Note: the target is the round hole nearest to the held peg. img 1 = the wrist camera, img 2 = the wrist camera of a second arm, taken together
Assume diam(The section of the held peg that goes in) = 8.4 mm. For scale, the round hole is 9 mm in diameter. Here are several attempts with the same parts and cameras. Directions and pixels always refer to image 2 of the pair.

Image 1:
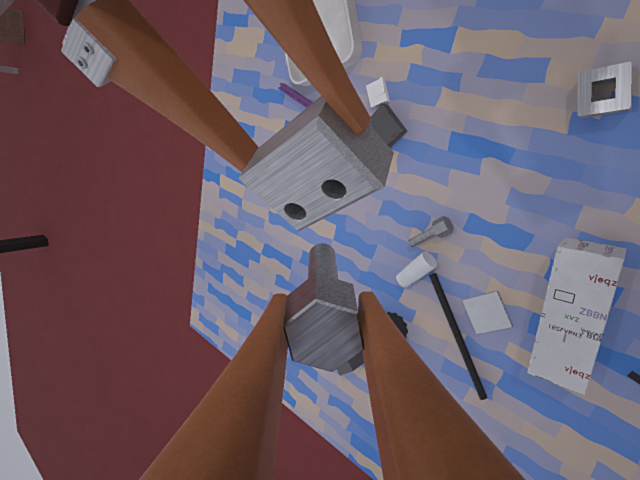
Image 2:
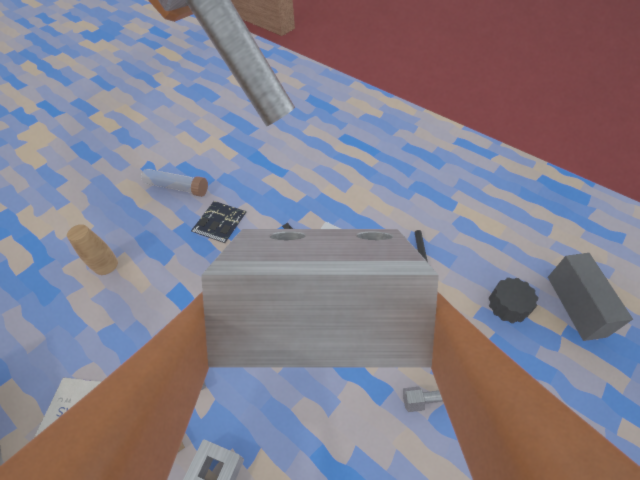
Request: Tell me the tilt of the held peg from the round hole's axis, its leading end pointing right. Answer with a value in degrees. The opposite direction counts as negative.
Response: 32
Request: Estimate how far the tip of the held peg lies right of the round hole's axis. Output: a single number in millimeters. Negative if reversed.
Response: -1.1
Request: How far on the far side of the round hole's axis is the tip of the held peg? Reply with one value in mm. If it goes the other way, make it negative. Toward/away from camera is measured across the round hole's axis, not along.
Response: 4.1
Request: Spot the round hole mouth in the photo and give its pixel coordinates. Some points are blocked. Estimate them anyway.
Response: [287, 235]

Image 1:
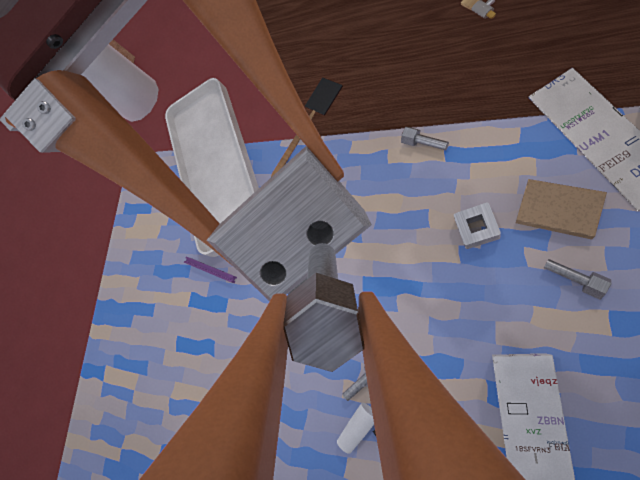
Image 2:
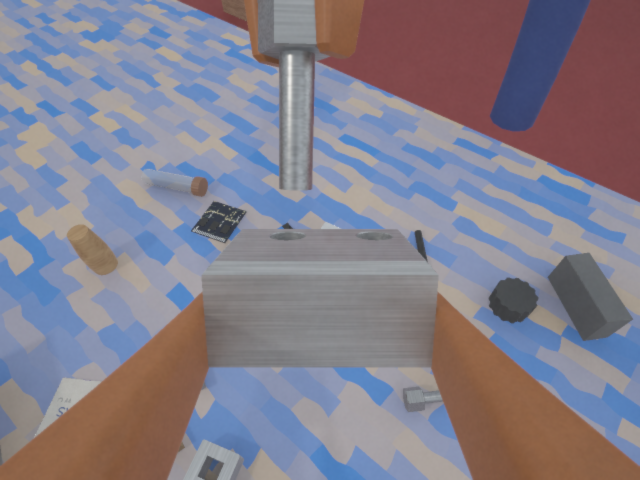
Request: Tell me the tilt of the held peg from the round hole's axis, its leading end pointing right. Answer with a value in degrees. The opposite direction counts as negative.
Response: -2
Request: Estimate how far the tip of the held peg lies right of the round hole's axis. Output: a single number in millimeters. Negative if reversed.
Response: 2.2
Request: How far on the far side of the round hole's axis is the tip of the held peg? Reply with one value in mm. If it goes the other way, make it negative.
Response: 2.8
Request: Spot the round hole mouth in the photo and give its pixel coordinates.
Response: [287, 235]

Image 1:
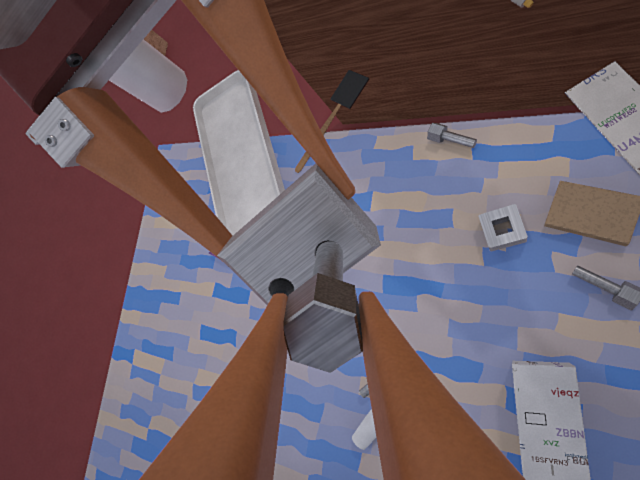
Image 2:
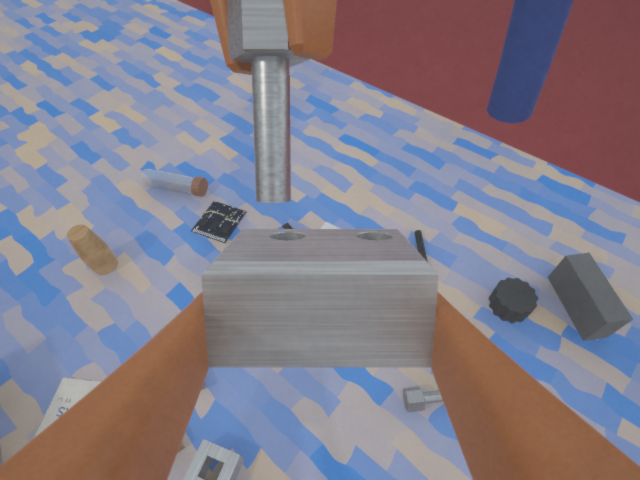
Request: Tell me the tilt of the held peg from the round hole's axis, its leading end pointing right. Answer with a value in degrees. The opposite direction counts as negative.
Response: 0
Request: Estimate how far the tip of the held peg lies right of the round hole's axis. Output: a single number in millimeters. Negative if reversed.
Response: -3.2
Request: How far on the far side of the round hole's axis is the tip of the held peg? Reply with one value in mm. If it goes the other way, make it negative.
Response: -1.9
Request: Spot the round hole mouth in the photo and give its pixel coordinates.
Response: [287, 235]
